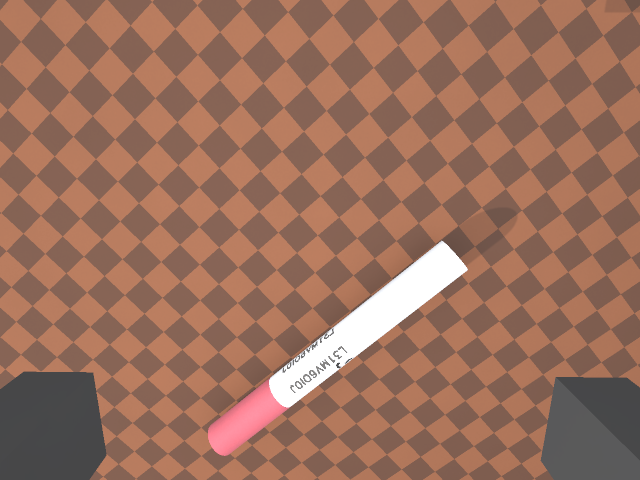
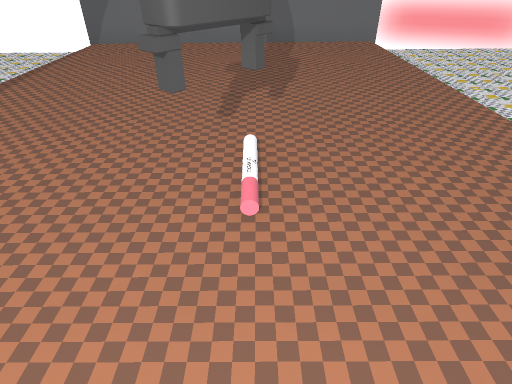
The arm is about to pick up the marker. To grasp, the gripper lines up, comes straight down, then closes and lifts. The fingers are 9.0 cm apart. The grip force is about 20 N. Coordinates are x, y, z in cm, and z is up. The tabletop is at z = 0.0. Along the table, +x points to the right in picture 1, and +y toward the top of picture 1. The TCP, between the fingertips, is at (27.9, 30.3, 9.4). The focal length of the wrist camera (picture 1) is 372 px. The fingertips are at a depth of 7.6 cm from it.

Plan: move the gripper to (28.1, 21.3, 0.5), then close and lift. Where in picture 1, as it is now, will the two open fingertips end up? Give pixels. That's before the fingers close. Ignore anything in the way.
(237, 442) and (419, 445)

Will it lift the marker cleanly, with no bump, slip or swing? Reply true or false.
false
